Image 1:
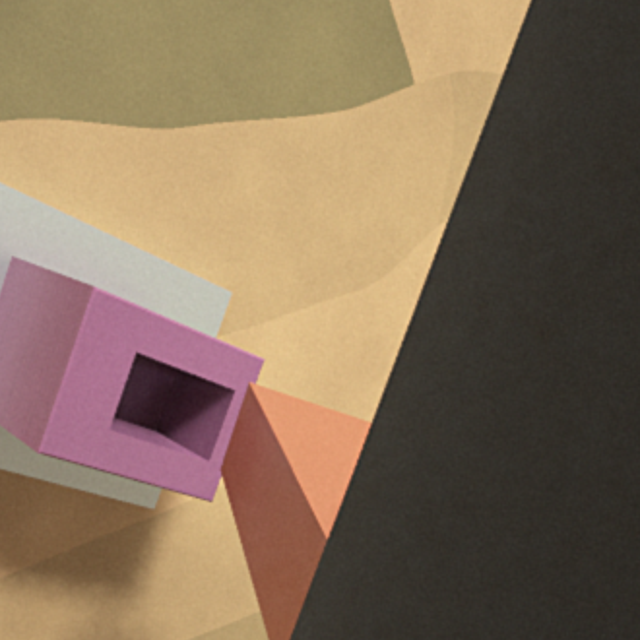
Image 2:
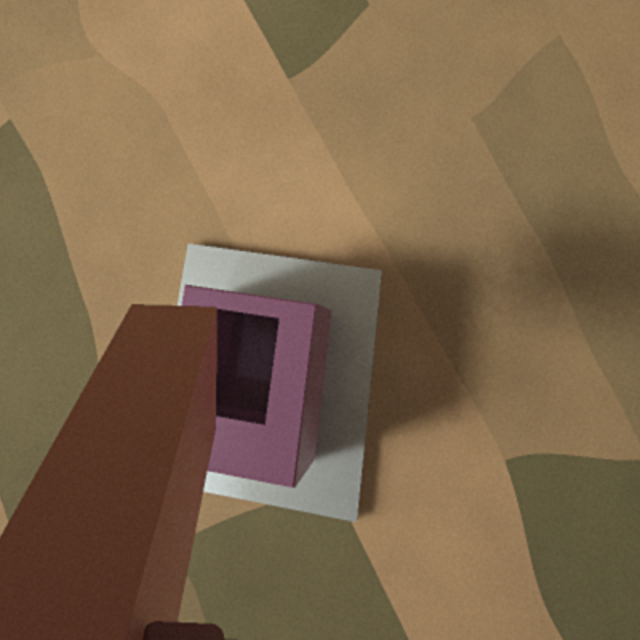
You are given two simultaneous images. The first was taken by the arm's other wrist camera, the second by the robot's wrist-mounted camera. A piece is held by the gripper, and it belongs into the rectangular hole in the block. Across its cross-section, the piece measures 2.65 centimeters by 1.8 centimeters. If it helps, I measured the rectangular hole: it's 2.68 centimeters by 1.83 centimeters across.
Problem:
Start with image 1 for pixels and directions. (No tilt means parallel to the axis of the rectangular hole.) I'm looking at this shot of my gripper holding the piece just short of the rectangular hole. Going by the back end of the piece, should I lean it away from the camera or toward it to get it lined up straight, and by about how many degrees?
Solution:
Away from the camera, 21°

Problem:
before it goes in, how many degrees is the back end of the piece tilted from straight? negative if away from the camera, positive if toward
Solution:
+21°

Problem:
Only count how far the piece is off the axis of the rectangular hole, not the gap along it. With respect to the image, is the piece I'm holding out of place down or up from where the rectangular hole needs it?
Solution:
up

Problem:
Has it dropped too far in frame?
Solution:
No

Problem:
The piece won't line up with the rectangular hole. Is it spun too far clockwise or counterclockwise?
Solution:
It's spun 5° too far counterclockwise.

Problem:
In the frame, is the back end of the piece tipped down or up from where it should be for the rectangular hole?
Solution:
down

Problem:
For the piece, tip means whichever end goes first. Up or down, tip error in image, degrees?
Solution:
Up 11°
